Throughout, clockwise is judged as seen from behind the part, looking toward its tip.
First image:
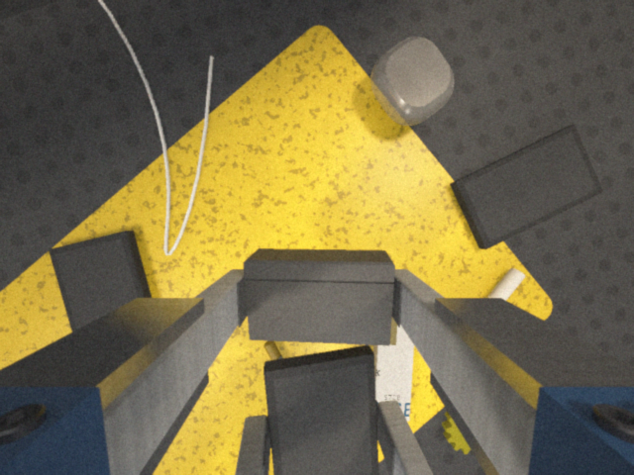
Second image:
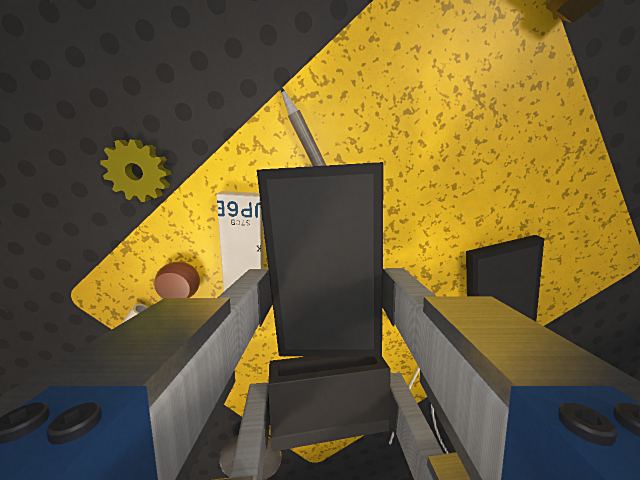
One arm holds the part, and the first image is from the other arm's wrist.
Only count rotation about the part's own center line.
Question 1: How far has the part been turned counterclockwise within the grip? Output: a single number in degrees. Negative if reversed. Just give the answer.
-3

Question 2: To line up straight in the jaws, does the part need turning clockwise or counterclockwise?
counterclockwise
